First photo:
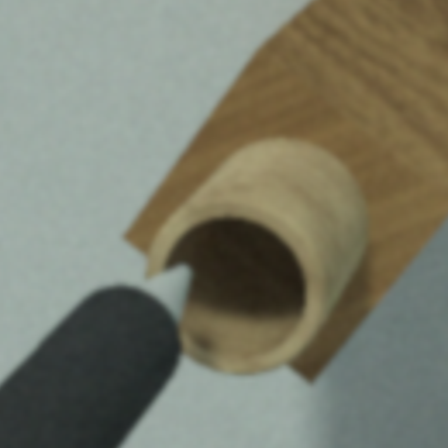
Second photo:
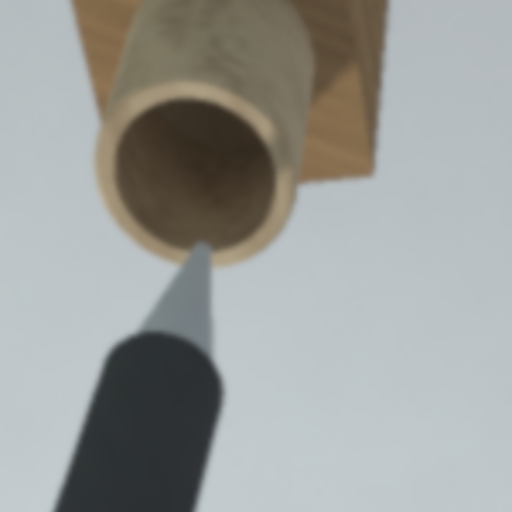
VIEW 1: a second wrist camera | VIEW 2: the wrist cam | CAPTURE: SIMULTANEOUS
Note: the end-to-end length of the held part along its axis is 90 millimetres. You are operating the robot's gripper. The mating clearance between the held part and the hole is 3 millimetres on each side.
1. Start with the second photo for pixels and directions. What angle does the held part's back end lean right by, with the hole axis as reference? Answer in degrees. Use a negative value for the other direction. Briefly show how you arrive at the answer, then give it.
Tip at [202, 250]
30 mm back along its center line: [139, 465]
If it were straight, that would be at [158, 466]
The difference has a component of 19.3 px left
At about 14.51 px/mm, that's 19.3 / 14.51 = 1.3 mm
Its back end leans asin(1.3 / 30) = 2° that way, so its tip points right
=> -2

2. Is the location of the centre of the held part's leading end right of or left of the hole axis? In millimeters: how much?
right, 1.8 mm

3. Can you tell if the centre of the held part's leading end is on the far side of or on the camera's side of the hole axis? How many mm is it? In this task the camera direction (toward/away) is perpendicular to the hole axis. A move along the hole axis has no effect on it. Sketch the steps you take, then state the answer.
The second photo: tip at [202, 250], hole at [195, 177]
The first photo: tip at [183, 273], hole at [233, 289]
Let g be the gap along the axis, d the offset away from the second photo's camera, and s the offset to the right in the second photo
s ≈ 1.8 mm
In the second photo it looks 5.2 mm out along the axis: 0.47 g + 0.88 d - 0.01 s = 5.2
In the first photo it looks 1.7 mm out along the axis: 0.38 g - 0.35 d + 0.86 s = 1.7
Solving: g = 3.9 mm, d = 3.8 mm
=> far side, 3.8 mm
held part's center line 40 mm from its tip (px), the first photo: [49, 429]
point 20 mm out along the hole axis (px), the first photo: [174, 365]
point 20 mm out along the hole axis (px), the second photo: [166, 307]
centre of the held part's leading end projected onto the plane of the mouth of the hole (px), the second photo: [207, 226]
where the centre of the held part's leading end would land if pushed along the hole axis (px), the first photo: [194, 260]

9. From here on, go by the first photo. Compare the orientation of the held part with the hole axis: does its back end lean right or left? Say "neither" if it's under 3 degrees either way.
neither
